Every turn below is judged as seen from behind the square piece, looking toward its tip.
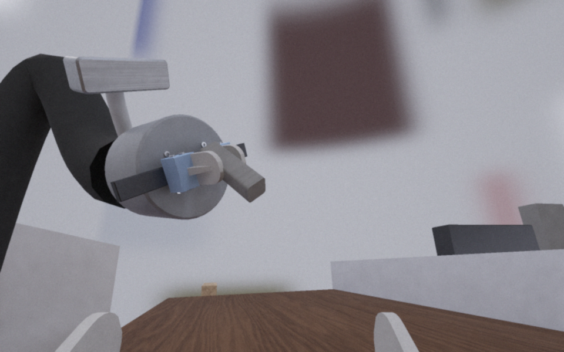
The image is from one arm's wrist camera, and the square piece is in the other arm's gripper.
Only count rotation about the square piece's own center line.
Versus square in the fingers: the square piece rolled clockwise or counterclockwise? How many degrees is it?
Clockwise, 18.9°
